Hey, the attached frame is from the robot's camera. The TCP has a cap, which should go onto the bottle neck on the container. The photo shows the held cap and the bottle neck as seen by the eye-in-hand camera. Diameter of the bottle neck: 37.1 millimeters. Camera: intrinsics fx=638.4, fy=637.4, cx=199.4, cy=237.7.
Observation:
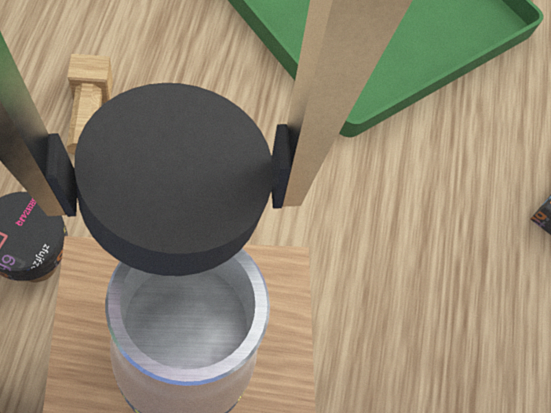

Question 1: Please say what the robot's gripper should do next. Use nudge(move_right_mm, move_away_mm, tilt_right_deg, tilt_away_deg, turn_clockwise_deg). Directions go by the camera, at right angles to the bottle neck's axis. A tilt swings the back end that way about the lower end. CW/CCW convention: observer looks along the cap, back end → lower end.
nudge(4.8, -22.8, -4, -2, 0)
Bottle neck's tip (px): [188, 301]
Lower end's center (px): [171, 191]
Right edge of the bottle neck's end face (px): [266, 304]
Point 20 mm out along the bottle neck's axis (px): [190, 270]
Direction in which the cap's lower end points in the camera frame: [-0.12, 0.43, 0.90]
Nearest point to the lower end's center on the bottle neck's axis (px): [189, 288]
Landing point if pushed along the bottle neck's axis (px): [170, 209]
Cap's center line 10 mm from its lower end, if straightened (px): [171, 169]
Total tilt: 5°
